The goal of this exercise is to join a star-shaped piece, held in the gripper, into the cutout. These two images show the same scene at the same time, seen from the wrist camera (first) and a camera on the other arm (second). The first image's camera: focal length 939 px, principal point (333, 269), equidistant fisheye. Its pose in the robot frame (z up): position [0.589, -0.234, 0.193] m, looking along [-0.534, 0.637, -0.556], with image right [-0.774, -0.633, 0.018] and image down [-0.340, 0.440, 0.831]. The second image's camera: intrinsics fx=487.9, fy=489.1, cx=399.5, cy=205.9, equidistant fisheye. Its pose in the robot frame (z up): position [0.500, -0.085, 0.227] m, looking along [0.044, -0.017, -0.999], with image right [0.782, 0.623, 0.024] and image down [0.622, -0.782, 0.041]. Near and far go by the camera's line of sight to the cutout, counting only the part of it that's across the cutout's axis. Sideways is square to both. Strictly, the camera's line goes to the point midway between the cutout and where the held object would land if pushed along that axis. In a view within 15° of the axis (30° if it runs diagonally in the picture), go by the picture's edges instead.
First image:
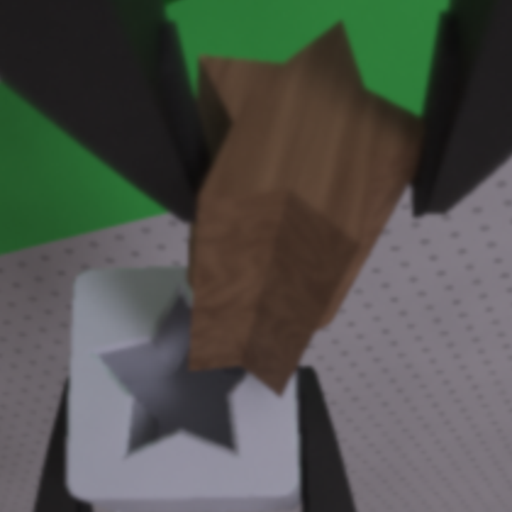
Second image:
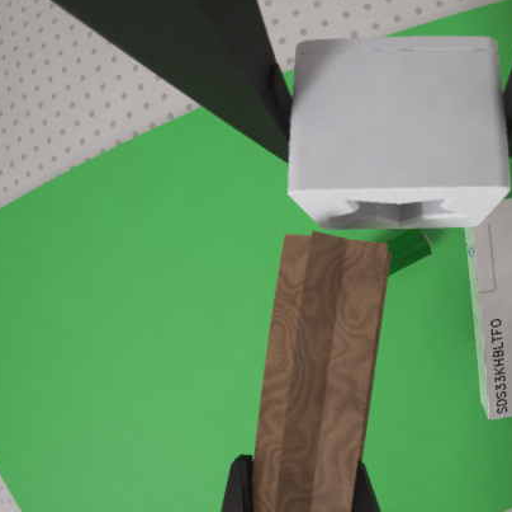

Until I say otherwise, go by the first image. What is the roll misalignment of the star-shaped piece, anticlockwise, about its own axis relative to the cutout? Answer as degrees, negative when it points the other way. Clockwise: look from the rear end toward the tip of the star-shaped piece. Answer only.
-17
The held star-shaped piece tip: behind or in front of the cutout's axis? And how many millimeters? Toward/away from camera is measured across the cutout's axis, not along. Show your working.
The first image: tip at (252, 324), cutout at (179, 378)
The second image: tip at (341, 241), cutout at (399, 213)
Let g be the gap along the axis, d the offset away from the first image's camera, and s the offset to the right in the first image
s ≈ 17.6 mm
In the first image it looks 0.7 mm out along the axis: 0.27 g + 0.95 d - 0.17 s = 0.7
In the second image it looks 7.1 mm out along the axis: 0.98 g + 0.17 d + 0.08 s = 7.1
Solving: g = 5.4 mm, d = 2.4 mm
Answer: 2.4 mm behind
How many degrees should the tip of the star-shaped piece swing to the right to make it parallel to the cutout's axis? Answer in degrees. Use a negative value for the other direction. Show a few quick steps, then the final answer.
Tip at (252, 324)
50 mm back along its center line: (279, 227)
If it were straight, that would be at (225, 227)
The difference has a component of 48.8 px to the right
At about 6.87 px/mm, that's 48.8 / 6.87 = 7.1 mm
Its rear end leans asin(7.1 / 50) = 8° that way, so its tip points to the left
Answer: 8
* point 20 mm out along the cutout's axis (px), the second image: (401, 296)
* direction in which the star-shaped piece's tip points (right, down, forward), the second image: [0.14, -0.97, 0.20]
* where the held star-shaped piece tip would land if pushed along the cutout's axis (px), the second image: (341, 221)
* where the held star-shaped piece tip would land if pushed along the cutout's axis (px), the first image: (254, 332)
